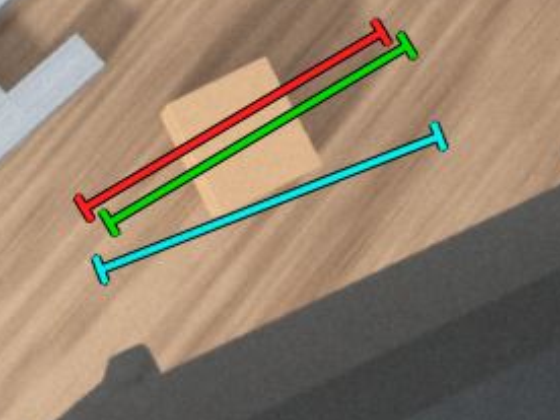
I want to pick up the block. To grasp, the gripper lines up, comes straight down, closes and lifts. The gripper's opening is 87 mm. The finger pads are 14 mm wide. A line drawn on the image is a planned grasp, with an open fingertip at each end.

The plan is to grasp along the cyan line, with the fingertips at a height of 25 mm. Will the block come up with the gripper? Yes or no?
No
